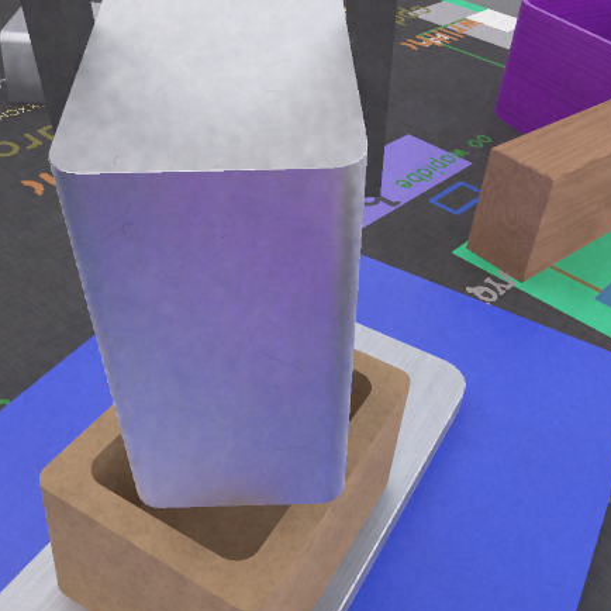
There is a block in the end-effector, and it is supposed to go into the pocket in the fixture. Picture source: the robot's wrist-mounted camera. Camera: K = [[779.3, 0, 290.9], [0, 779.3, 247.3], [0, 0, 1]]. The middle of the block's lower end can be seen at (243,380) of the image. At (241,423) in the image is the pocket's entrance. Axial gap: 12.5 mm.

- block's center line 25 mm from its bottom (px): (236,292)
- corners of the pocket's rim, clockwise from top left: (79,472), (239,317), (379,381), (244,570)
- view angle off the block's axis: 38.4°
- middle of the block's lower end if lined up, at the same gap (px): (243,380)
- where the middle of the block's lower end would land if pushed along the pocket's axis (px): (241,423)
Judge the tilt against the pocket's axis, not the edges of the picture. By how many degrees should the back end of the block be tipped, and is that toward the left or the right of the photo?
4.8°, toward the right.
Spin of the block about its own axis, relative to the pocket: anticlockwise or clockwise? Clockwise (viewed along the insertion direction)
anticlockwise
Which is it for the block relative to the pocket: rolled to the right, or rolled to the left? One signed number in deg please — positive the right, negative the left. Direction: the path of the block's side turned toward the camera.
32.0
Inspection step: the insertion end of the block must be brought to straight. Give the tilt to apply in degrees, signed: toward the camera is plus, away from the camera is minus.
6.5°
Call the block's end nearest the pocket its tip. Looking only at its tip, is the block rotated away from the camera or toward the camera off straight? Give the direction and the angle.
Away from the camera, 6.5°
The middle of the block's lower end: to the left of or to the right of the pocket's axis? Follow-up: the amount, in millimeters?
0.0 mm
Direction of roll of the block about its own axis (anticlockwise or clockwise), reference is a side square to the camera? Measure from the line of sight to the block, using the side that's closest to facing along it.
clockwise
